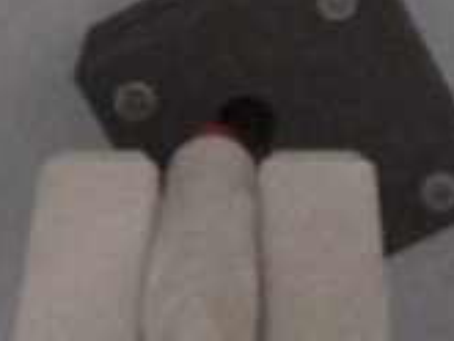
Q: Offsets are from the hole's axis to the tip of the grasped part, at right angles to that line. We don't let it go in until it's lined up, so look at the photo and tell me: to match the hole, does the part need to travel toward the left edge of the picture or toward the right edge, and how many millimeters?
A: Toward the right edge, 3.5 mm
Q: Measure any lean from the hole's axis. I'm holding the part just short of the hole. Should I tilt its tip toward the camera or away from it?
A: Toward the camera.
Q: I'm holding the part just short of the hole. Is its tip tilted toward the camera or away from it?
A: Away from the camera.
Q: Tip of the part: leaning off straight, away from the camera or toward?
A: Away
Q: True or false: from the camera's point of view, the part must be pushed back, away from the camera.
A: False
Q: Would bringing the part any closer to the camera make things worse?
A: No
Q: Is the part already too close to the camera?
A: No
